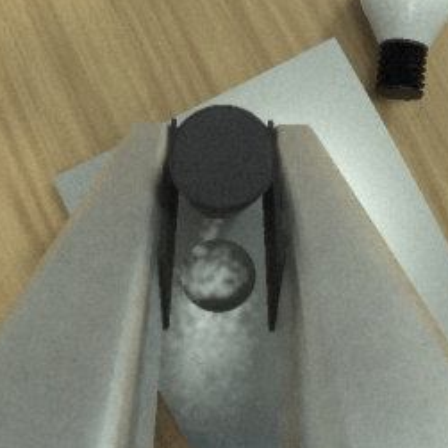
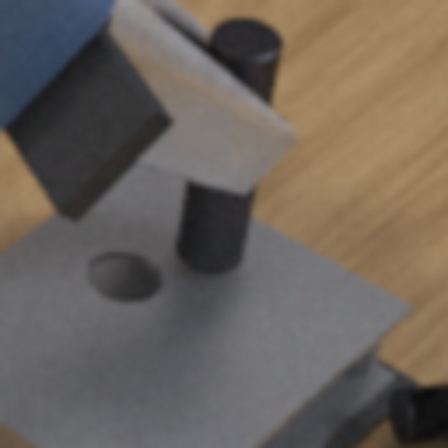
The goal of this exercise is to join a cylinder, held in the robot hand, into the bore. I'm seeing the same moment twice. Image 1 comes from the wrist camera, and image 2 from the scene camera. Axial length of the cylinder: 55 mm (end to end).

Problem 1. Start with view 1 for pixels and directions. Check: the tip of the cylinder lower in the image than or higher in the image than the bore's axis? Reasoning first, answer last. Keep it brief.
Tip at (219, 186), bore at (218, 276)
Gap along the axis ≈ 1.4 mm
Pushed straight in, it lands at (219, 187)
Its miss has a component of 89.2 px toward the top of the picture
Scale that way ≈ 4.81 px/mm
Offset = 89.2 / 4.81 = 18.5 mm
=> higher

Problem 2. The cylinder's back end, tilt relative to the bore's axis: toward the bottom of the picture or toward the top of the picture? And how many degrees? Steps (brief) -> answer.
Tip at (219, 186)
50 mm back along its center line: (222, 161)
If it were straight, that would be at (222, 159)
The difference has a component of 2.4 px toward the bottom of the picture
At about 7.49 px/mm, that's 2.4 / 7.49 = 0.3 mm
Its back end leans asin(0.3 / 50) = 0° that way
=> 0°
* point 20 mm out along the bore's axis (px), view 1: (218, 282)
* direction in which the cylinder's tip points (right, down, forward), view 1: [0.02, 0.24, 0.97]
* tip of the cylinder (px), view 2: (209, 253)
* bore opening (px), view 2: (124, 276)
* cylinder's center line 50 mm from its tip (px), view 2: (243, 56)
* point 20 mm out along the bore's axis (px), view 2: (136, 200)
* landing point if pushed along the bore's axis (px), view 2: (208, 259)

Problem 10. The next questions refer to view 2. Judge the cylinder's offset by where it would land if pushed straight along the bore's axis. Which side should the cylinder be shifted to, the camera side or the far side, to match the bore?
The camera side, 9.9 mm.
